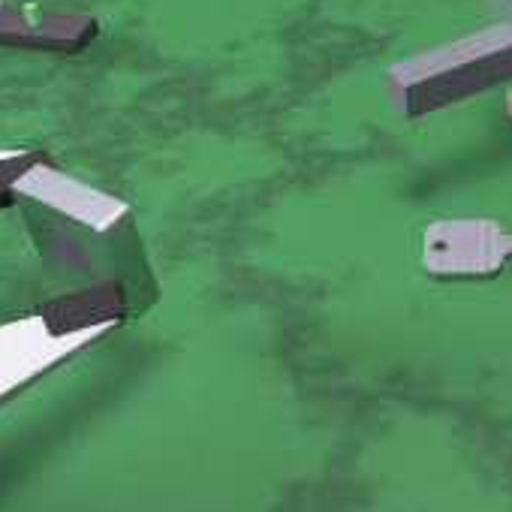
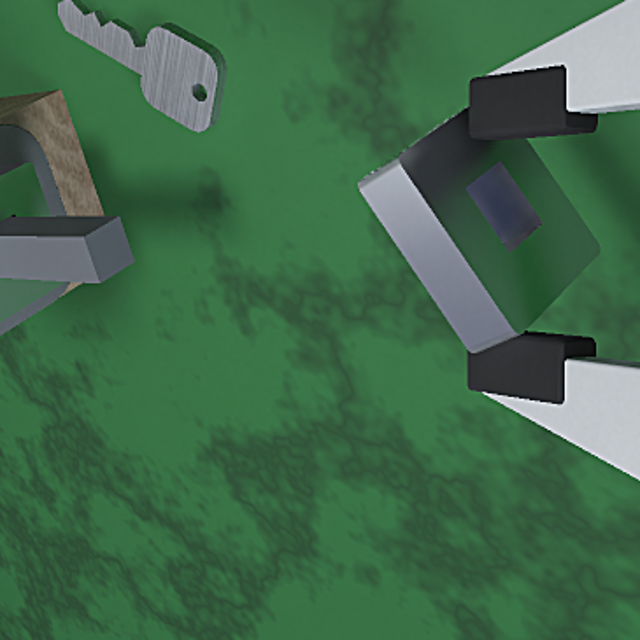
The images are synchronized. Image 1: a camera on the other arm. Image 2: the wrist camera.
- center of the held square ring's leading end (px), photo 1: x=101, y=231
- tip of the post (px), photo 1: x=396, y=94
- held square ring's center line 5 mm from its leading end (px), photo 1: x=84, y=245
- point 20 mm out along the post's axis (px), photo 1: x=320, y=124
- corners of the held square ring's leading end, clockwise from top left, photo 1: x=36, y=161, x=129, y=204, x=163, y=299, x=75, y=254
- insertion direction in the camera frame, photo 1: [0.86, -0.38, 0.34]
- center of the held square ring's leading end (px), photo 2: x=460, y=229
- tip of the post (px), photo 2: x=109, y=249
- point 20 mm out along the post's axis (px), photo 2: x=184, y=251
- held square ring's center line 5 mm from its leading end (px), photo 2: x=487, y=215
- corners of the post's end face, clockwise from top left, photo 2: x=83, y=237, x=119, y=216, x=134, y=261, x=100, y=283
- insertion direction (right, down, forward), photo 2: [-0.67, 0.00, 0.74]
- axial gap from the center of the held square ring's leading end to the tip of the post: 75.1 mm
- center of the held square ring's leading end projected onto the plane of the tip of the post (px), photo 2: x=112, y=227
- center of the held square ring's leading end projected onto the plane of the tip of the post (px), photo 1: x=404, y=109
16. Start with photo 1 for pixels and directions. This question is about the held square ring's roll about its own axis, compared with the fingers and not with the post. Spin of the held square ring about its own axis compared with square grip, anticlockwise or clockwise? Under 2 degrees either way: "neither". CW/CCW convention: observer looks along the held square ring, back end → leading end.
anticlockwise
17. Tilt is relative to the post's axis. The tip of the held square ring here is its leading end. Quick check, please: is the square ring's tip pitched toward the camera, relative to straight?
No
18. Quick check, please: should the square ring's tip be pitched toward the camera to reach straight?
Yes
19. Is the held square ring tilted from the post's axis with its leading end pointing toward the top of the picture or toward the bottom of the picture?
up
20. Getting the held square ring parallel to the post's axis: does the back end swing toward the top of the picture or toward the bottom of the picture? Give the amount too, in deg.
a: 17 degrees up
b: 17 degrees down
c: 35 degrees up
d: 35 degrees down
a
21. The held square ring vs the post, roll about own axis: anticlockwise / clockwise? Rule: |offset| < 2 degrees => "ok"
ok
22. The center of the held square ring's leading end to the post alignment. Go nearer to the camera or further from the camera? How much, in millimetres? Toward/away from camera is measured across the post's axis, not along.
further, 1.2 mm
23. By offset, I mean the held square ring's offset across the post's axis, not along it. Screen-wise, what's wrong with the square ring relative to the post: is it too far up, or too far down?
It's too far down on the screen.
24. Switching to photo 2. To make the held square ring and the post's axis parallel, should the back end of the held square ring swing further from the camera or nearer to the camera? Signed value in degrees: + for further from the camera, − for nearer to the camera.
8
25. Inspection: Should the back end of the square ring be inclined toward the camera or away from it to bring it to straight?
The back end should be inclined 8° away from the camera.
